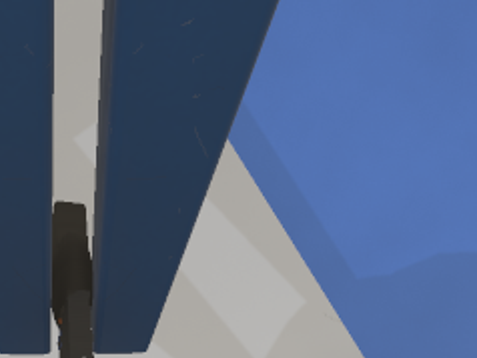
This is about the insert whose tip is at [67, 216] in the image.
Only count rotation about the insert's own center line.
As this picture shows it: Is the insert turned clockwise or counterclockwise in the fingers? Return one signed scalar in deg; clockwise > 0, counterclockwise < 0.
8
